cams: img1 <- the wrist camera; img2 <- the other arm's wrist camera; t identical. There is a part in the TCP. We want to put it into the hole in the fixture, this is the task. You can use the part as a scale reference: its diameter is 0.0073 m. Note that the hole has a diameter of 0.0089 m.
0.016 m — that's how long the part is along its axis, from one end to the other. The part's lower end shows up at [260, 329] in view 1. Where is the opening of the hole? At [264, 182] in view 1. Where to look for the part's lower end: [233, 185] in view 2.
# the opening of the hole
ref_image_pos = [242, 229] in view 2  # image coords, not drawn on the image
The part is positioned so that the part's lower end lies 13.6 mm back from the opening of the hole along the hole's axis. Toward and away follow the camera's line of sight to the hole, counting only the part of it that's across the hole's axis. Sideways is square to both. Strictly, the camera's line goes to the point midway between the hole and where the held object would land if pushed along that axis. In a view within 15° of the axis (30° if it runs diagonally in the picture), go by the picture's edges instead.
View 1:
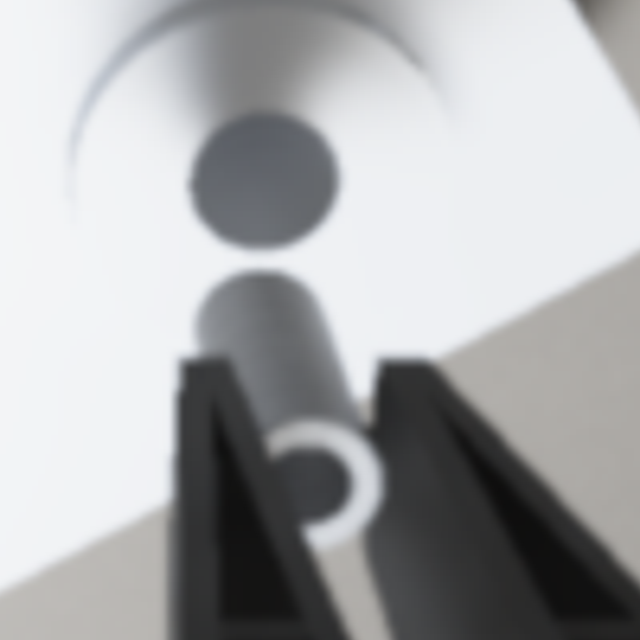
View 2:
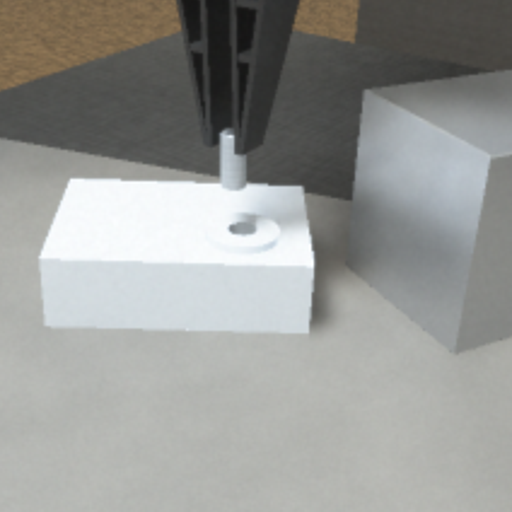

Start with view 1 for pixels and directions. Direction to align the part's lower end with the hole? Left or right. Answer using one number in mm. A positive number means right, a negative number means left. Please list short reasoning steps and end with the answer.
Tip at [260, 329], hole at [264, 182]
Gap along the axis ≈ 13.6 mm
Pushed straight in, it lands at [215, 206]
Its miss has a component of 54.4 px left
Scale that way ≈ 17.63 px/mm
Offset = 54.4 / 17.63 = 3.1 mm
Final answer: 3.1
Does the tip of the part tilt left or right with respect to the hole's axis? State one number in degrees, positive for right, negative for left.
2
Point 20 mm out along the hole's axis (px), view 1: [337, 366]
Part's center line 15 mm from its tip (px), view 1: [305, 477]
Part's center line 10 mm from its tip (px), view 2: [233, 152]
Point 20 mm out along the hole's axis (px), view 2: [245, 165]
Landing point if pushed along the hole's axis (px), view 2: [232, 228]
